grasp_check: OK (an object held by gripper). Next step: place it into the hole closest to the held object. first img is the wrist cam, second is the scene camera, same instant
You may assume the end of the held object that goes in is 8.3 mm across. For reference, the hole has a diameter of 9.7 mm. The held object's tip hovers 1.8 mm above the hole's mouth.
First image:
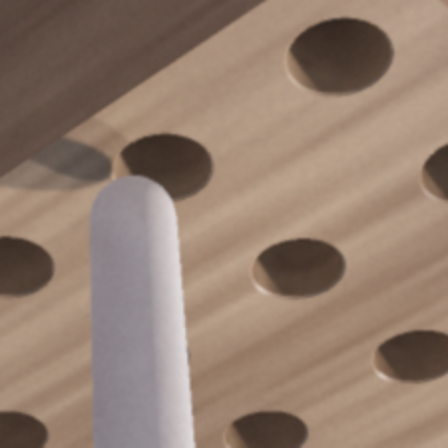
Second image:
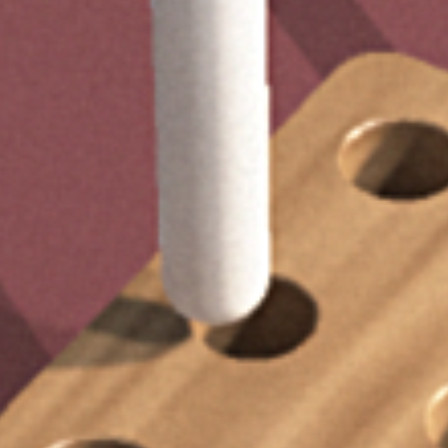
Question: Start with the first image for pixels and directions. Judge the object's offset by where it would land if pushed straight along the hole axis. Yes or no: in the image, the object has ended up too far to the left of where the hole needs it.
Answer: Yes
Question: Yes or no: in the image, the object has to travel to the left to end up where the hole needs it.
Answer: No
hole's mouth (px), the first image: (162, 169)
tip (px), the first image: (131, 187)
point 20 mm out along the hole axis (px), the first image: (176, 346)
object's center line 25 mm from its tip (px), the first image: (142, 421)
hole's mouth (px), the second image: (254, 315)
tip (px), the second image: (215, 309)
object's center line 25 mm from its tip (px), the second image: (209, 62)
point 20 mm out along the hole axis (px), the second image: (251, 120)
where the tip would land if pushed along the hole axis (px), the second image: (215, 326)
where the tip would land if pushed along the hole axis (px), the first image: (130, 173)
